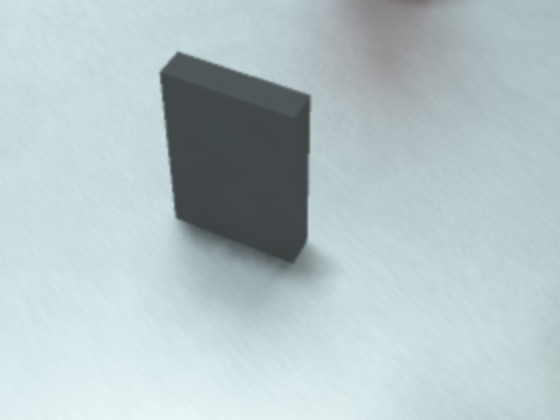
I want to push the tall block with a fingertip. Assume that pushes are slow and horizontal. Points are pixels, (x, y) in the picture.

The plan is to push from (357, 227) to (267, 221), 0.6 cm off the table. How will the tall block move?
It slides, and turns clockwise by about 15° (seen from above).
